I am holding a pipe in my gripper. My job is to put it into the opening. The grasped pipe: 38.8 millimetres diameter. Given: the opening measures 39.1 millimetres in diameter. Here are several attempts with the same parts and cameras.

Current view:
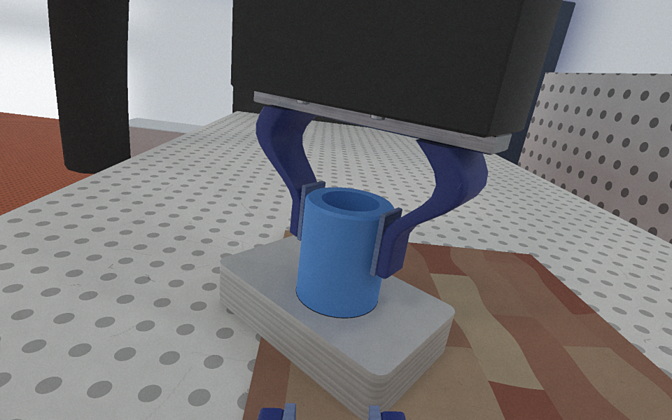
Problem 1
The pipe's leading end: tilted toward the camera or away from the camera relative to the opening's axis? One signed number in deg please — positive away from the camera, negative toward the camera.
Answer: 0.0

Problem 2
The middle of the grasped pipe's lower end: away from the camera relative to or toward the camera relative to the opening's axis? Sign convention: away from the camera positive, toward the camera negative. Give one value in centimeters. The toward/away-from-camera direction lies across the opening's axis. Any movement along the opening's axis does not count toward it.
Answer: 0.00

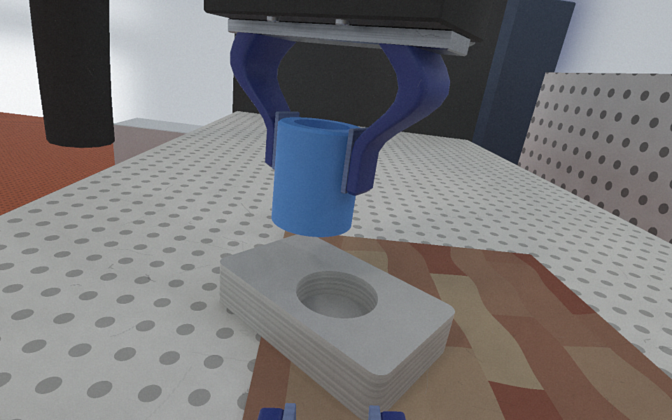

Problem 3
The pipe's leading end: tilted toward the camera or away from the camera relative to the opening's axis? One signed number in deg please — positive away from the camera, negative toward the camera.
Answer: 0.0

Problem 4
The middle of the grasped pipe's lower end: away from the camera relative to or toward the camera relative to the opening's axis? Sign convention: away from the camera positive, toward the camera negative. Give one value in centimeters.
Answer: 1.58

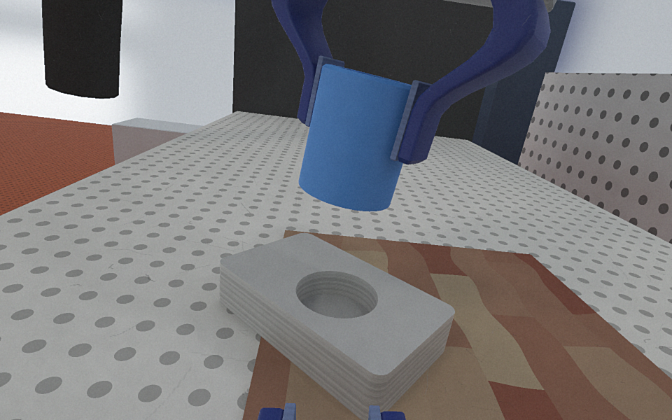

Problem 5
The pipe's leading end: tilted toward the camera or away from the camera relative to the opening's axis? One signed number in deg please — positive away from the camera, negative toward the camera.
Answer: 1.1

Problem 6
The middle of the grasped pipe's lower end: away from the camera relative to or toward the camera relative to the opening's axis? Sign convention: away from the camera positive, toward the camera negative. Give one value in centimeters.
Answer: -0.49

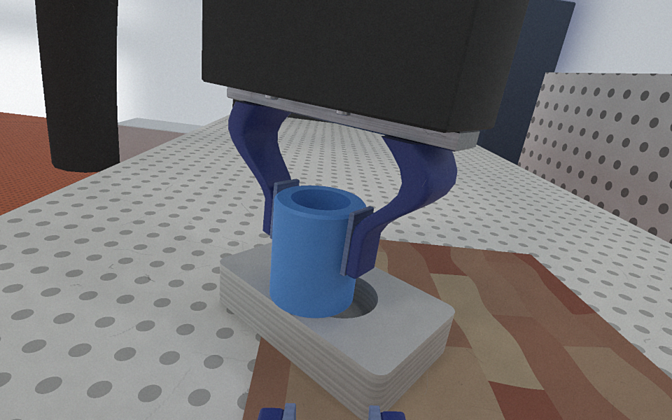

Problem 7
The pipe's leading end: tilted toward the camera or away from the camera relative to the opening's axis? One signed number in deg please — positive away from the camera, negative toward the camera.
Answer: 0.7

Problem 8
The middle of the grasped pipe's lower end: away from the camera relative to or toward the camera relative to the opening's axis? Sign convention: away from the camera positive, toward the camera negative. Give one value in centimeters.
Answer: -0.30

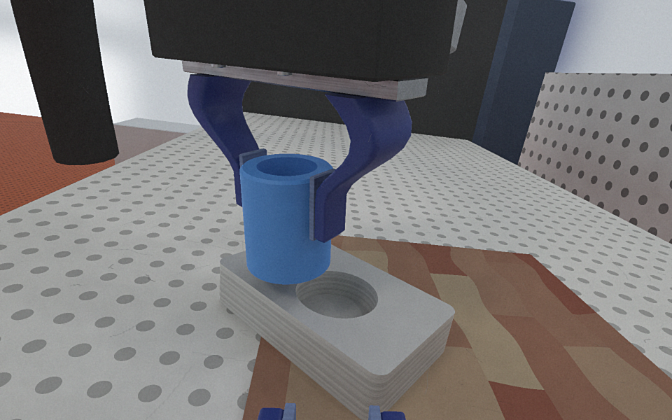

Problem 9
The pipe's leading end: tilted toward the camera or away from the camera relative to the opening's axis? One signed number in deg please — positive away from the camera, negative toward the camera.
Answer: 4.1

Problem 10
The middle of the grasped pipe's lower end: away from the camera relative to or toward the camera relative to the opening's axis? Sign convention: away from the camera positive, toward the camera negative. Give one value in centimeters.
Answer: 0.39

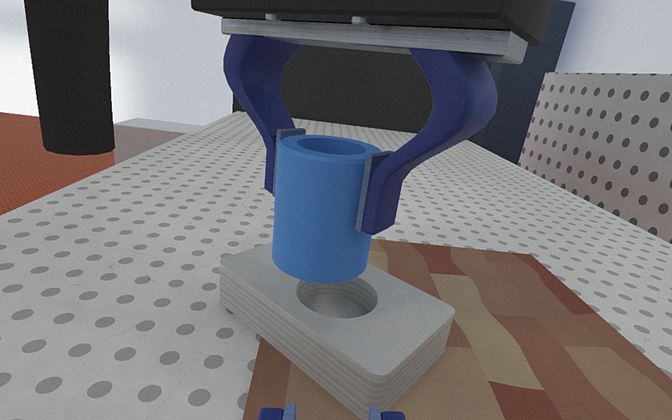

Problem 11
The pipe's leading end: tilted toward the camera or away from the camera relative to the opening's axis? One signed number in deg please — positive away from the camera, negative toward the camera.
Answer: 1.6

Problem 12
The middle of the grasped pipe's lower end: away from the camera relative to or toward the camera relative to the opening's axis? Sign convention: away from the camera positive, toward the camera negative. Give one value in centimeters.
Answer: -1.60

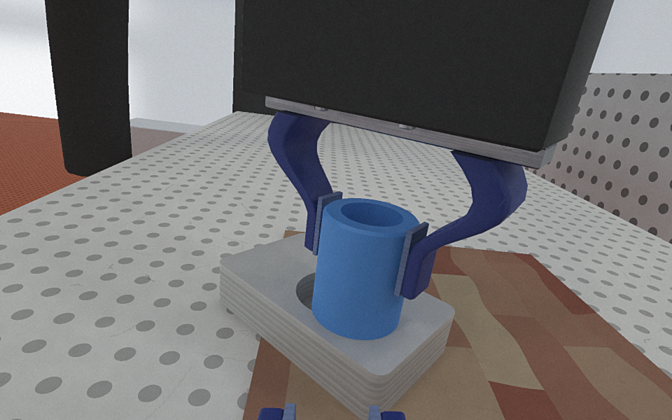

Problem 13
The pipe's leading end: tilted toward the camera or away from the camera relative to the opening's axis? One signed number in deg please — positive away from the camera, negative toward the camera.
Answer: 0.0

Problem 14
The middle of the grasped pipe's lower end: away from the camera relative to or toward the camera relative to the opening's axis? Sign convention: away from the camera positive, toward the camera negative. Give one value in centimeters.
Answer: -1.20
